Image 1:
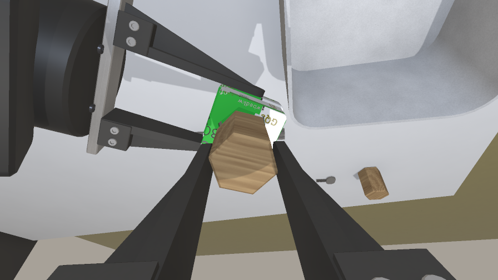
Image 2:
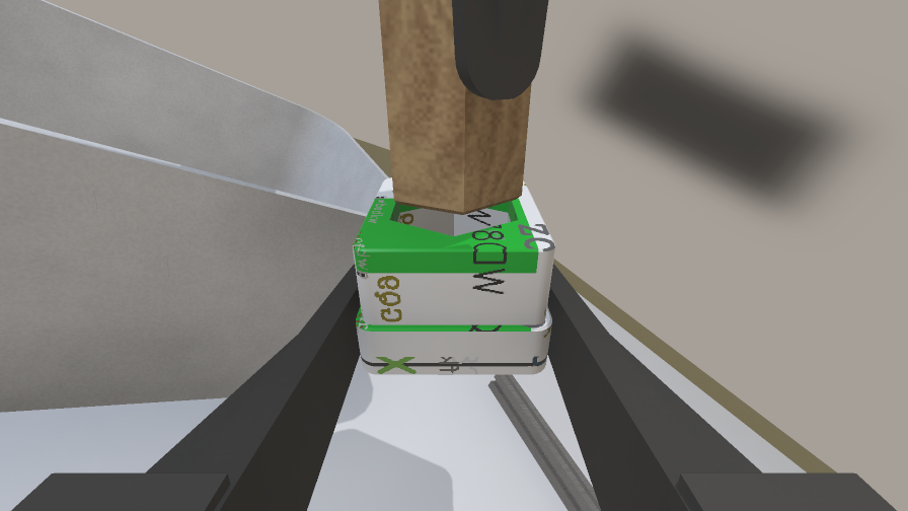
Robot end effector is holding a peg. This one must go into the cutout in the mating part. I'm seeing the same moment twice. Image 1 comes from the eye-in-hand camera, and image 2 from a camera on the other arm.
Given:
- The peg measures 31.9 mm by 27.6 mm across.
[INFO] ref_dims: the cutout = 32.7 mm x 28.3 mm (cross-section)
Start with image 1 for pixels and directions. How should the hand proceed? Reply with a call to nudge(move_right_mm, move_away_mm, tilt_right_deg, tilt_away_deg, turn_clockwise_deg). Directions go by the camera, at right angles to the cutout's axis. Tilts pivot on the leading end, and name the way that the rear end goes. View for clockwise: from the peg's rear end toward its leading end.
nudge(0.0, -0.2, 0, 0, 6)
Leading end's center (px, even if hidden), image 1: (243, 134)
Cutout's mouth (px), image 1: (243, 132)
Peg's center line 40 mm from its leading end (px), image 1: (243, 166)
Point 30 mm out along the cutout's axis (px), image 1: (243, 152)
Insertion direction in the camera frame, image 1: [-0.03, -0.37, 0.93]
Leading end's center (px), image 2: (454, 190)
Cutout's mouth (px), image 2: (454, 206)
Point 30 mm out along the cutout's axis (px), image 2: (454, 66)
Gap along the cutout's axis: 3.8 mm
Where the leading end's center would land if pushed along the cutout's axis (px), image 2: (454, 206)
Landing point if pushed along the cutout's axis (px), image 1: (243, 132)
